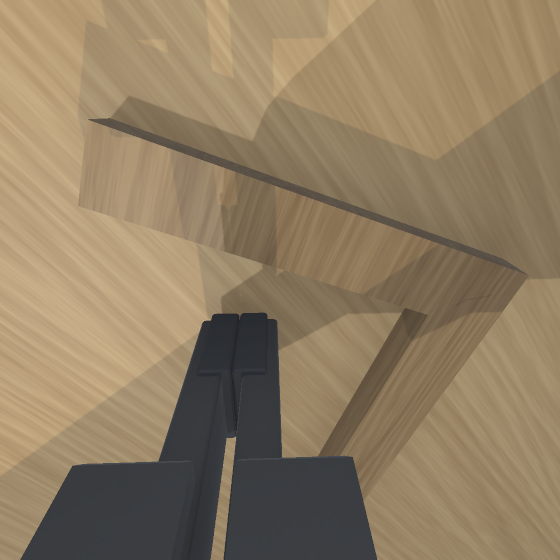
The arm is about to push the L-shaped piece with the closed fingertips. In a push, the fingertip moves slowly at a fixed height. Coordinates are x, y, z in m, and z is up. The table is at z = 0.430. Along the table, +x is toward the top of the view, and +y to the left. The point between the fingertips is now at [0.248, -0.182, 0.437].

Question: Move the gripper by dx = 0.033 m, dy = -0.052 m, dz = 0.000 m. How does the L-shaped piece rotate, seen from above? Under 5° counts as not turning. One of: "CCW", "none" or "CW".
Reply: CW
